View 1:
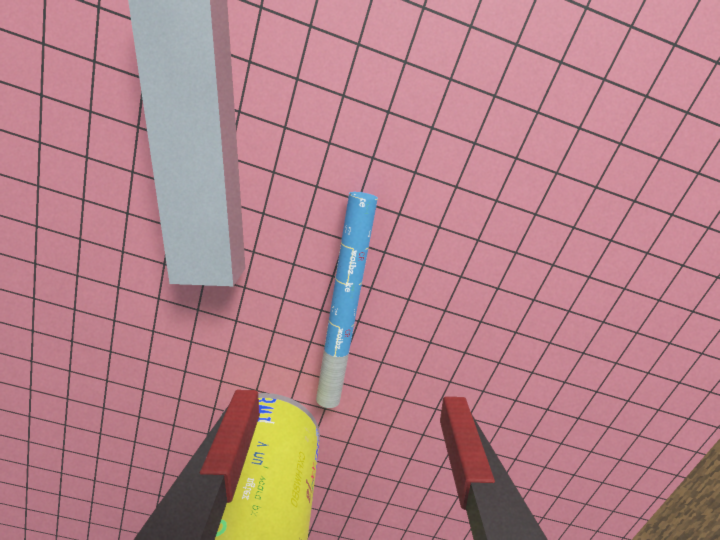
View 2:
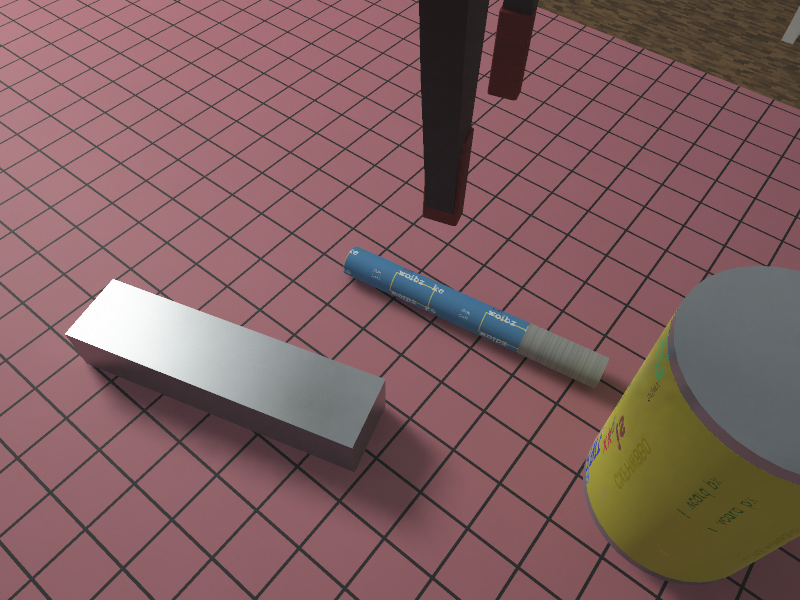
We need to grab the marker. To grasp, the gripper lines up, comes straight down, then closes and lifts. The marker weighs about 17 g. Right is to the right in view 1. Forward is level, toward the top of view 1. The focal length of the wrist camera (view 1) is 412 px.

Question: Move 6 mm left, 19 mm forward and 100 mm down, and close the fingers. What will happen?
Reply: It's held firmly, and lifts cleanly.

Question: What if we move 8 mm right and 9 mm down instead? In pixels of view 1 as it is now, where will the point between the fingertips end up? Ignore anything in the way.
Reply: (369, 391)

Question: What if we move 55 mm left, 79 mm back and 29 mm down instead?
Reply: (247, 488)

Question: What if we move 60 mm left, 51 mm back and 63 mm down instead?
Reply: (247, 401)

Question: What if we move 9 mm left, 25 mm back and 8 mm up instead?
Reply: (327, 473)

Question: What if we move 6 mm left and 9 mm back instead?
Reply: (334, 425)

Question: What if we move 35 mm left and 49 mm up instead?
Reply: (217, 531)

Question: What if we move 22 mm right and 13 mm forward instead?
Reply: (410, 379)

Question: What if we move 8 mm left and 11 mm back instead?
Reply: (329, 427)
